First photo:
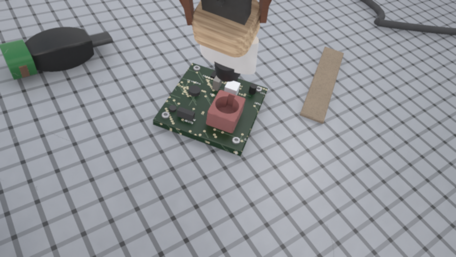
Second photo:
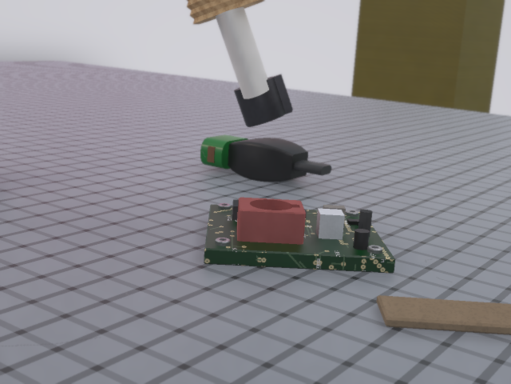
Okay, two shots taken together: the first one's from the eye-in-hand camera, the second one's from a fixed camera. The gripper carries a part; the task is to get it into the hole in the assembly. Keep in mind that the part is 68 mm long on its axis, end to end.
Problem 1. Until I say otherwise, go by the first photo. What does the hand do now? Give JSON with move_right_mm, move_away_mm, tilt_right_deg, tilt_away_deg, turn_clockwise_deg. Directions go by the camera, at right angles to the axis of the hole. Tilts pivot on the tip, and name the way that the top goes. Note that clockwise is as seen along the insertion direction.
{"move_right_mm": 3.0, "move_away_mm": 2.7, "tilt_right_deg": 6, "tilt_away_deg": 22, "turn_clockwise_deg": -4}
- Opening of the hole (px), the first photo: (227, 104)
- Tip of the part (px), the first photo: (228, 70)
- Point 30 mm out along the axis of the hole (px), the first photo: (235, 65)
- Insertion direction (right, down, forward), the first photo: [-0.15, 0.66, 0.74]
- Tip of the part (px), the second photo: (266, 120)
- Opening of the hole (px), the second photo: (271, 204)
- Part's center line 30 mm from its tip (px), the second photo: (235, 30)
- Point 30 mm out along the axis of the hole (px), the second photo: (277, 113)
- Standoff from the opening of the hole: 27.5 mm
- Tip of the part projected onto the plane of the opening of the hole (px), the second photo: (261, 202)
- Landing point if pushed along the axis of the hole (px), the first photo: (221, 107)
